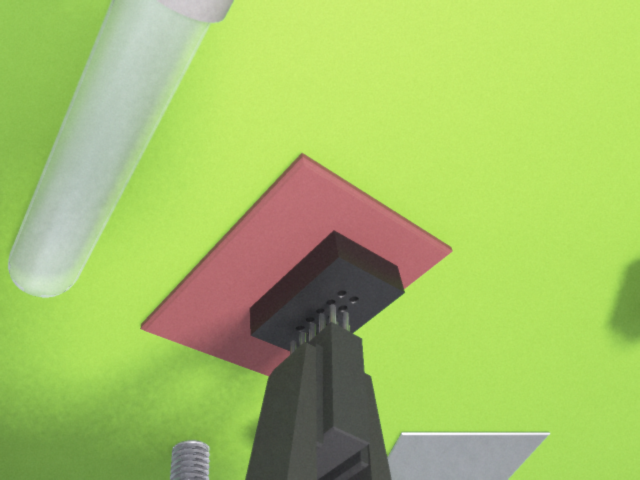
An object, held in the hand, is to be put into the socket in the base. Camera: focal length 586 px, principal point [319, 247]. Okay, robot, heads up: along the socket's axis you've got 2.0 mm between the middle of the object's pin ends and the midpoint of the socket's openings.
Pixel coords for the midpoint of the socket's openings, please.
[326, 314]

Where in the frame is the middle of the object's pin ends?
[318, 328]

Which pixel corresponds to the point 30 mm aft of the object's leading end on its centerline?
[318, 452]

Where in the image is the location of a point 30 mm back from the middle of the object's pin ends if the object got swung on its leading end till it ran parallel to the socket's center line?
[336, 459]

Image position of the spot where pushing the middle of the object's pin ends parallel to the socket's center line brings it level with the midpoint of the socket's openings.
[317, 321]

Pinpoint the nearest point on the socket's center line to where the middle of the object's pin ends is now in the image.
[327, 321]

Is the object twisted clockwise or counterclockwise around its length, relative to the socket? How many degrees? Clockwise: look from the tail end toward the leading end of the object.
counterclockwise, 3 degrees

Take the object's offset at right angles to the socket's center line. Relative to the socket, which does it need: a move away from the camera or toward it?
toward

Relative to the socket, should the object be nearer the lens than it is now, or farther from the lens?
Nearer

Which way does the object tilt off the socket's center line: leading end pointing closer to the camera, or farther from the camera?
farther

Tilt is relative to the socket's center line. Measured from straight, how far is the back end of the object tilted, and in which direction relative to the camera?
6°, toward the camera

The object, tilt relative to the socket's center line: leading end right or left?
right

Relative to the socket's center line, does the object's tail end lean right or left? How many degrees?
left, 6 degrees
